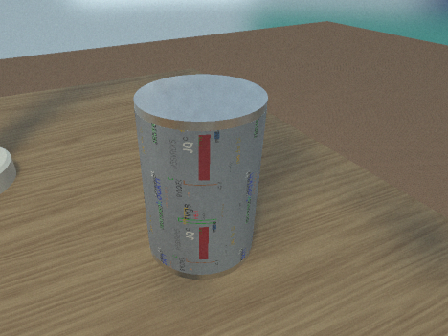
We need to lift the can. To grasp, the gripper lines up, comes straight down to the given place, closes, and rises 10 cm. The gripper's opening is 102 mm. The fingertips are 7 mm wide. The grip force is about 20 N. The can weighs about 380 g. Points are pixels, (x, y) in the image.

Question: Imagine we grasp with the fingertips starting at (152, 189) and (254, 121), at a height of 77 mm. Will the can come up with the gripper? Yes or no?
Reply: Yes
